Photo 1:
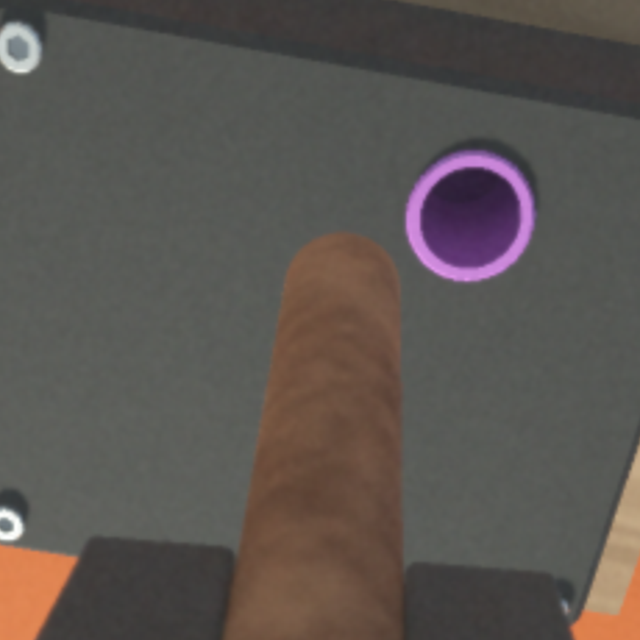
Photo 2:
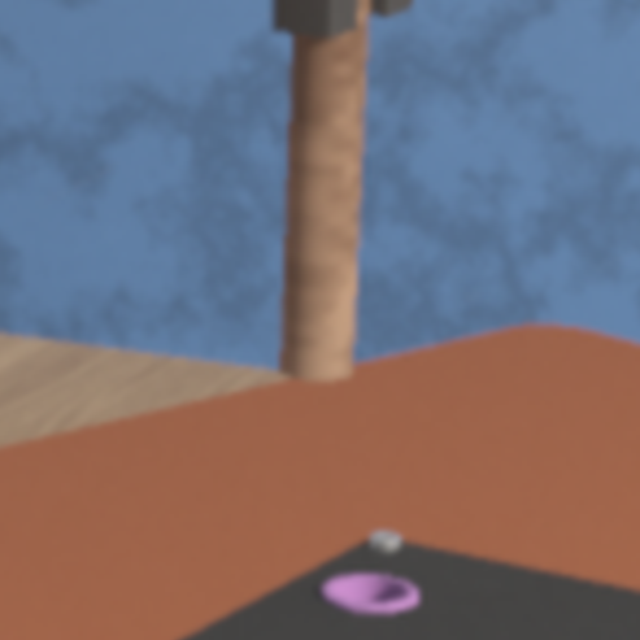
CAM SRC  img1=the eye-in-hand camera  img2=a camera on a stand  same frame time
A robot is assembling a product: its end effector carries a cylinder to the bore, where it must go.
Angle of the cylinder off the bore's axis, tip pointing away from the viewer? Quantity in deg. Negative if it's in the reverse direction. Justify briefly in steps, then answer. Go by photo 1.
If it were straight, the cylinder would be seen about 21° from end-on
It's seen about 21° from end-on
Its rear end leans 21 - 21 = 0°
=> 0
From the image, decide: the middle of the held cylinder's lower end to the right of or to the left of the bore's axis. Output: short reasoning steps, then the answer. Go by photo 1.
Tip at (342, 290), bore at (470, 218)
Gap along the axis ≈ 39.6 mm
Pushed straight in, it lands at (352, 169)
Its miss has a component of 116.8 px to the left
Scale that way ≈ 8.23 px/mm
Offset = 116.8 / 8.23 = 14.2 mm
=> Left
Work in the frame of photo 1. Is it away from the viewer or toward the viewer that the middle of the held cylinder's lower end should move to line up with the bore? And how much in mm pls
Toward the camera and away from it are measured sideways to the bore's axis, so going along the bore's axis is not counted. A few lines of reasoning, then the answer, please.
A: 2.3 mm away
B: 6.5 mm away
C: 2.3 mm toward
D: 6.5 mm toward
Photo 1: tip at (342, 290), bore at (470, 218)
Photo 2: tip at (315, 370), bore at (370, 589)
Let g be the gap along the axis, d the offset away from photo 1's camera, and s the offset to the right in photo 1
s ≈ -14.2 mm
In photo 1 it looks 4.4 mm out along the axis: 0.31 g + 0.94 d + 0.12 s = 4.4
In photo 2 it looks 33.5 mm out along the axis: 0.95 g - 0.08 d + 0.32 s = 33.5
Solving: g = 39.5 mm, d = -6.5 mm
=> B
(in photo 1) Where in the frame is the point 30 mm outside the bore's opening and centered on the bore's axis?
(483, 311)
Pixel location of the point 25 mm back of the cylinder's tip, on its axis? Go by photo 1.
(333, 400)
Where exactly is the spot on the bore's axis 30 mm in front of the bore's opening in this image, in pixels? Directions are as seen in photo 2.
(378, 411)
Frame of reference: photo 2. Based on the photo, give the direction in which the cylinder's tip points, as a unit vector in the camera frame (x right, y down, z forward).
[-0.02, 0.93, 0.37]
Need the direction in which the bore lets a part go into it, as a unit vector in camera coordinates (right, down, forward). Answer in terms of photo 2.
[-0.02, 0.93, 0.37]
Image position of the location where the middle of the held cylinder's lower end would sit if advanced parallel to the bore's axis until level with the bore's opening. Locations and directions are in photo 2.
(305, 611)
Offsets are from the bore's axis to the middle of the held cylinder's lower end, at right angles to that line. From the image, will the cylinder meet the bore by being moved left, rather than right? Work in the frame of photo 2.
No
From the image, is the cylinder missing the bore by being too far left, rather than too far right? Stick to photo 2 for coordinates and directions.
Yes
